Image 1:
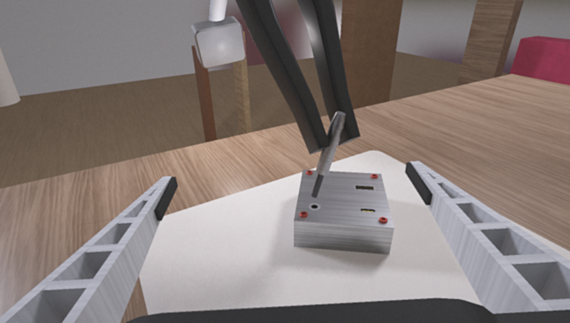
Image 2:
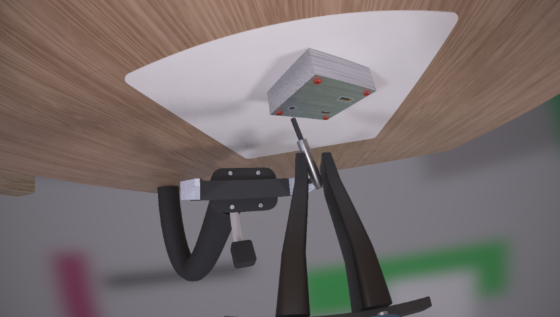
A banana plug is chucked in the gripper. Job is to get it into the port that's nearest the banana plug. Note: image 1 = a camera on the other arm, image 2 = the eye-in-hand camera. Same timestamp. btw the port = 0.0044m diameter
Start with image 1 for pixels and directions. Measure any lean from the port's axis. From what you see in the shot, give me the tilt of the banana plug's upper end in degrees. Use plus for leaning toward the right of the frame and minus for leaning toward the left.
14°
